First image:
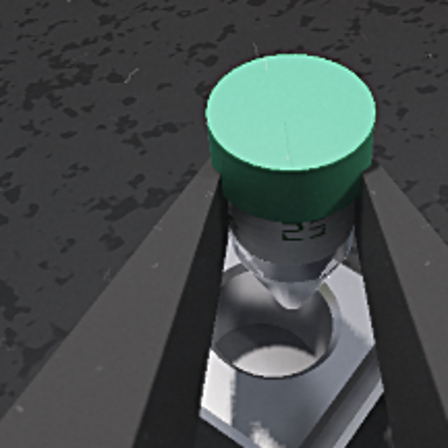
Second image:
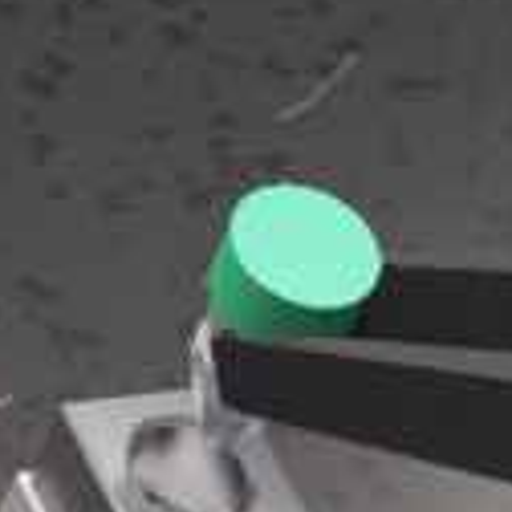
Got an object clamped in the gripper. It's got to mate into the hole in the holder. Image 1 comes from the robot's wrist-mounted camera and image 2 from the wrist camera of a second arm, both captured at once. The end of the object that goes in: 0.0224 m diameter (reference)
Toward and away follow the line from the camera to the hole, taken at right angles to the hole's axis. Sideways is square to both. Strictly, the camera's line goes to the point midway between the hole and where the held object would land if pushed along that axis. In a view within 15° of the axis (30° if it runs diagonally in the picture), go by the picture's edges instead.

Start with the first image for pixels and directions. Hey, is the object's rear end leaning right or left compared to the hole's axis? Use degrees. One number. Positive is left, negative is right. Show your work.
Tip at (292, 297)
50 mm back along its center line: (290, 115)
If it were straight, that would be at (324, 118)
The difference has a component of 34.1 px left
At about 6.23 px/mm, that's 34.1 / 6.23 = 5.5 mm
Its rear end leans asin(5.5 / 50) = 6° that way, so its tip points right
So: 6
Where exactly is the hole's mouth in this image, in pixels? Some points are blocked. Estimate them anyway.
(271, 315)
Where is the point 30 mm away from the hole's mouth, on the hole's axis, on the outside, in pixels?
(285, 222)
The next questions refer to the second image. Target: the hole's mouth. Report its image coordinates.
(193, 469)
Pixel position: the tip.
(214, 436)
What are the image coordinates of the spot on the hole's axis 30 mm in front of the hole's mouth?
(250, 360)
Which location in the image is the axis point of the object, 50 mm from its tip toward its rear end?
(303, 251)
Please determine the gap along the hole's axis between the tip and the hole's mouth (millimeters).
6.9 mm
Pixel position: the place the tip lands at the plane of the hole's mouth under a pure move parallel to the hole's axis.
(201, 459)
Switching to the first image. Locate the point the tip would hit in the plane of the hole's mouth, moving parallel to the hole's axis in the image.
(288, 317)
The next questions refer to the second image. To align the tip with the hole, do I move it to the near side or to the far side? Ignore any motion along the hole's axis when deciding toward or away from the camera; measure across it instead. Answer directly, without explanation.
near side
